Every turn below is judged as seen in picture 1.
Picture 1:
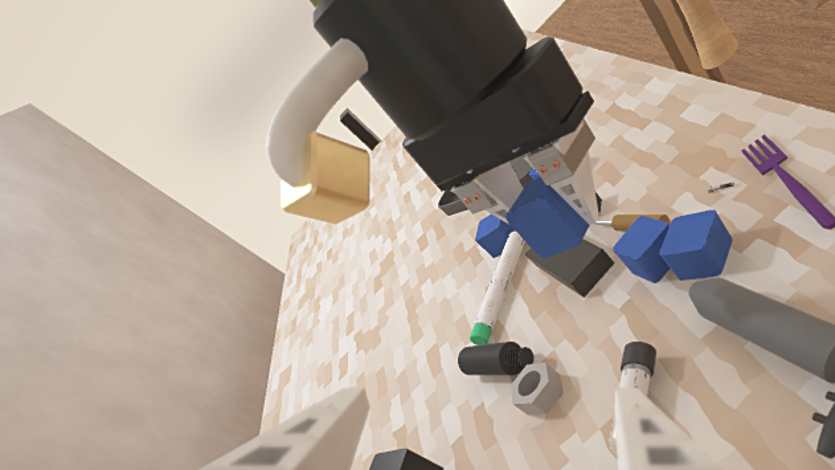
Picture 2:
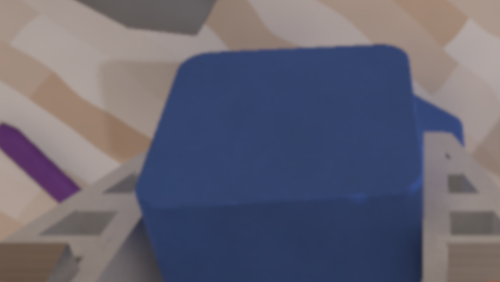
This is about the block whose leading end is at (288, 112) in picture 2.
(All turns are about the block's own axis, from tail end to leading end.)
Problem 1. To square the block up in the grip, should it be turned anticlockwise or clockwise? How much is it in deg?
clockwise, 5°

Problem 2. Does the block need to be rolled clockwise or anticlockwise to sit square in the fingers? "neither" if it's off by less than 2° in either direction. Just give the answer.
clockwise
